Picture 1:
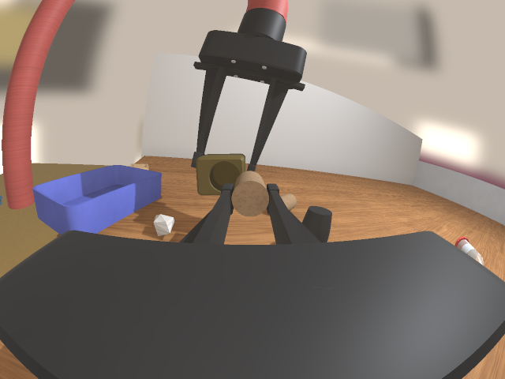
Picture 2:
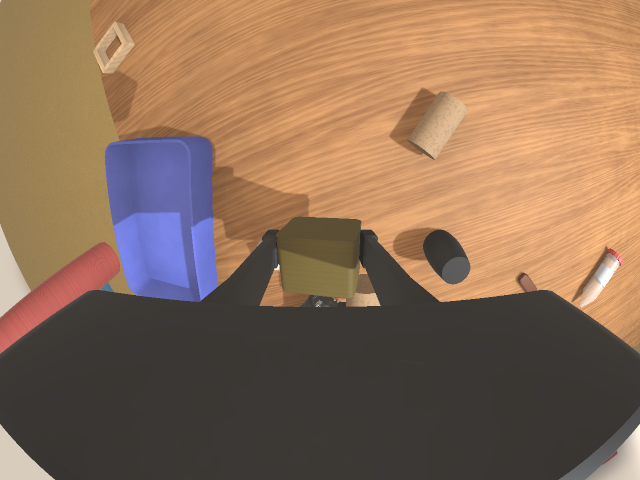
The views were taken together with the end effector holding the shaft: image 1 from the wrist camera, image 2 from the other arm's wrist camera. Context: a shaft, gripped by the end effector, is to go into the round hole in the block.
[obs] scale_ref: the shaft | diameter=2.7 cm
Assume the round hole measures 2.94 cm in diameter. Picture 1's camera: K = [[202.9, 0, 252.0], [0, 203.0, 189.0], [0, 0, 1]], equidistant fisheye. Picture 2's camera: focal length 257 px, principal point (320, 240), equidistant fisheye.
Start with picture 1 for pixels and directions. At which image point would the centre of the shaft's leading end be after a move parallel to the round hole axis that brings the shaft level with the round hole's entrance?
(249, 184)
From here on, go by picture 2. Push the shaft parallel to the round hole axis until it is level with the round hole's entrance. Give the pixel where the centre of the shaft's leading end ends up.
(365, 279)
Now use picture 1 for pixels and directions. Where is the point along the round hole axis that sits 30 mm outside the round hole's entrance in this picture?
(219, 184)
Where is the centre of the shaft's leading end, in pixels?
(249, 184)
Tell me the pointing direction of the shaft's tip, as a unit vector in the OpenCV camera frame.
[-0.02, -0.23, 0.97]
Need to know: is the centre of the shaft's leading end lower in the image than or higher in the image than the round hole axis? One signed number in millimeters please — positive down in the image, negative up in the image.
7.1
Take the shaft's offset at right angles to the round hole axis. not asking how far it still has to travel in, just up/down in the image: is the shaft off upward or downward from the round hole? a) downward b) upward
a
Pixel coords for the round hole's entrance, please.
(224, 177)
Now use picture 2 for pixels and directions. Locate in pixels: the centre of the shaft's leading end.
(365, 283)
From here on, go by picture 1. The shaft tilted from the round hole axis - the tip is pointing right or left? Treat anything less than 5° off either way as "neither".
neither
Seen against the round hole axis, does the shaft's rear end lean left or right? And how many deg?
1° right
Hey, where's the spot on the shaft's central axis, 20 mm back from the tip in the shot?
(249, 189)
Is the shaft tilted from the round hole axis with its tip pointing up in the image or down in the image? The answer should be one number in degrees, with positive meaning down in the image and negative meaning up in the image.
1
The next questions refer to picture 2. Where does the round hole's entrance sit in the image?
(329, 282)
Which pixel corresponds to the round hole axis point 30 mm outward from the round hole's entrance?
(329, 315)
